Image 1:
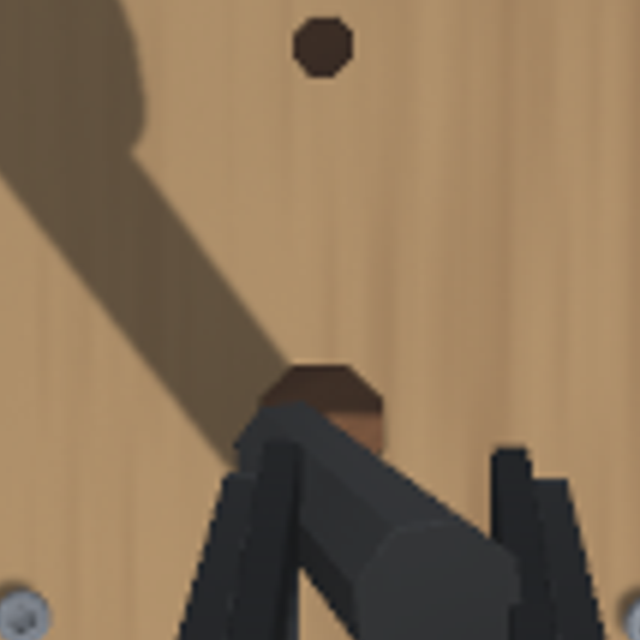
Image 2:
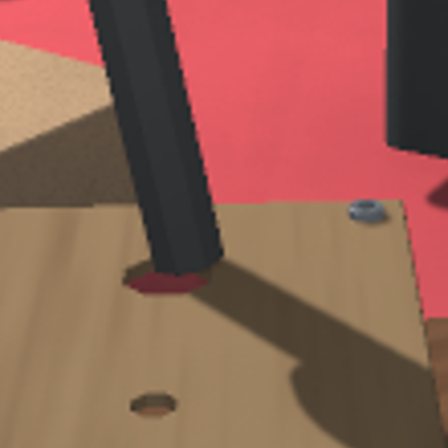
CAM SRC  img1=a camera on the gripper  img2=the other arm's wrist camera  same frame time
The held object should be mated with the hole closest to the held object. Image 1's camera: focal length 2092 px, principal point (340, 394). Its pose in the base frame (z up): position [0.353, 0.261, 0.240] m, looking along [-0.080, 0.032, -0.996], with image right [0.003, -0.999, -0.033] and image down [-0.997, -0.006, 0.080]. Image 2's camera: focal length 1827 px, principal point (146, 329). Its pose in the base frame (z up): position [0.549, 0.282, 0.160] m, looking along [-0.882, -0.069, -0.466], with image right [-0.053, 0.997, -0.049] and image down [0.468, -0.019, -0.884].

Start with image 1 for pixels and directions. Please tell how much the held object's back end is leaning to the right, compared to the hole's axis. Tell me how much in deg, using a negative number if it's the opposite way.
10

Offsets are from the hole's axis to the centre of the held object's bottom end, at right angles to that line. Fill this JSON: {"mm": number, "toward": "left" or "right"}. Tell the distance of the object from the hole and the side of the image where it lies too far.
{"mm": 3, "toward": "left"}

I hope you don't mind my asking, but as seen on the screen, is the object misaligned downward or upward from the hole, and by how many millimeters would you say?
Downward, 3 mm

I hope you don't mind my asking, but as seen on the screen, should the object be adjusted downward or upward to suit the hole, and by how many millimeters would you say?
Upward, 3 mm
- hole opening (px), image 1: (321, 424)
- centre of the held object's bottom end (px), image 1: (288, 456)
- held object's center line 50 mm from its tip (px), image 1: (379, 545)
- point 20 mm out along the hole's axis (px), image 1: (311, 448)
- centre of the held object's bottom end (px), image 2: (188, 259)
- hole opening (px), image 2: (166, 275)
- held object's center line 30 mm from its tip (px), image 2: (137, 44)
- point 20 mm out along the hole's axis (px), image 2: (159, 132)
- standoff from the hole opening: 1 mm
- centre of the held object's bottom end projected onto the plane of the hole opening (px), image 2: (189, 266)
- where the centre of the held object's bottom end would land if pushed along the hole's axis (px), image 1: (289, 454)
